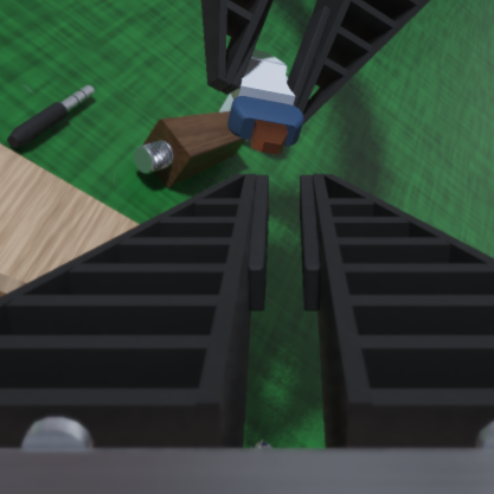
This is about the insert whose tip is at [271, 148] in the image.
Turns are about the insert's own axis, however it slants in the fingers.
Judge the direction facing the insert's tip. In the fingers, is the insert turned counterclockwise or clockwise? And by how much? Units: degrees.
18.2° counterclockwise
